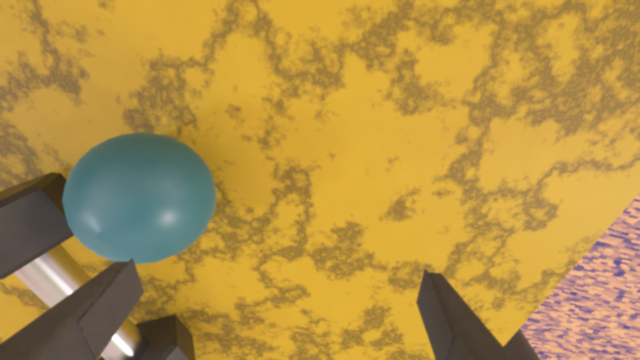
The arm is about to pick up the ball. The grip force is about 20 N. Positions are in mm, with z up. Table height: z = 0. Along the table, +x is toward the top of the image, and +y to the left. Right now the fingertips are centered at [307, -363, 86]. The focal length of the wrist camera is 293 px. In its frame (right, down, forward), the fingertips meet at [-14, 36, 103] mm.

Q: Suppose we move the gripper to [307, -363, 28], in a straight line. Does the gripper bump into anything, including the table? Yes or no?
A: Yes
